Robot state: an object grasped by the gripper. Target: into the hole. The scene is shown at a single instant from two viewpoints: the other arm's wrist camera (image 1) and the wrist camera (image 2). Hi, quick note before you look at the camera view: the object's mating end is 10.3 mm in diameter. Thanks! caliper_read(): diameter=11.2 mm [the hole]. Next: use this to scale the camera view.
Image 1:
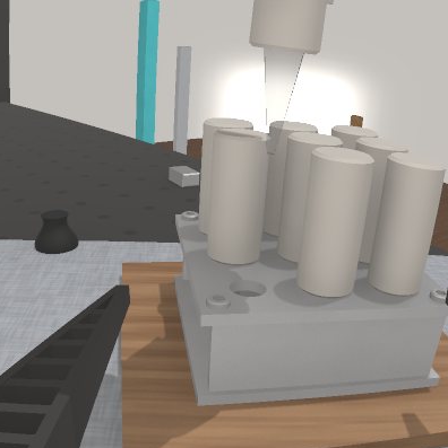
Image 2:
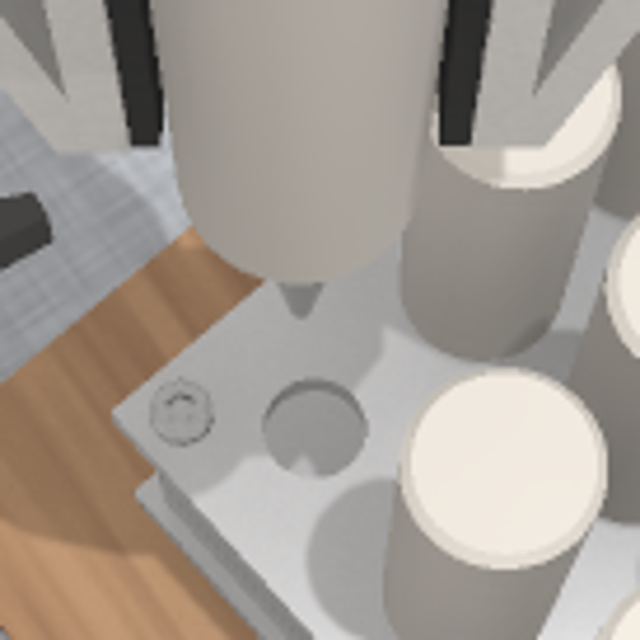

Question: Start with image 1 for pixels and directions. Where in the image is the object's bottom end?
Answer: (270, 153)

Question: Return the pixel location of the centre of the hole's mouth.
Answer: (248, 288)

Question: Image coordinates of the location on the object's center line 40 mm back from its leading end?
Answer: (290, 4)

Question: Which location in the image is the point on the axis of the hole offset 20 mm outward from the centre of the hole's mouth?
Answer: (253, 225)

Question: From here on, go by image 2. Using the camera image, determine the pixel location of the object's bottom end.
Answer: (300, 307)

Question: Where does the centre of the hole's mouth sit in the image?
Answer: (314, 428)

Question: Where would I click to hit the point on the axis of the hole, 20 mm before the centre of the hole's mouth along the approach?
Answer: (315, 358)

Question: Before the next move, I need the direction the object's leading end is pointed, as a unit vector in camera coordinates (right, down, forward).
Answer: [0.00, 0.13, 0.99]

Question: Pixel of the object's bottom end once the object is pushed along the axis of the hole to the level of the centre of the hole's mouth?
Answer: (302, 463)

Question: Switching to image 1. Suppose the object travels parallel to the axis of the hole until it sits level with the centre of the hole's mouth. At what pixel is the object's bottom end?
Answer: (257, 293)

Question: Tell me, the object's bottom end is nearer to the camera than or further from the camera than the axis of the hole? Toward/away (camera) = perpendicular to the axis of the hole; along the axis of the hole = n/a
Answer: Nearer

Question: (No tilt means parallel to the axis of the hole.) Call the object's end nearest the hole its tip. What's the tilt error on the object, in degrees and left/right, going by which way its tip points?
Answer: 2° left

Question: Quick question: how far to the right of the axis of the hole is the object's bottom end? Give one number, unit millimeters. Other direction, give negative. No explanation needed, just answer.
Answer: 2.9

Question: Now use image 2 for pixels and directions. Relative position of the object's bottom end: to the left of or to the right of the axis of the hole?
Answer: Left

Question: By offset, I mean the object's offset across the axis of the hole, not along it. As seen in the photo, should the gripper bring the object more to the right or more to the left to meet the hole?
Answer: It should bring it more to the right.
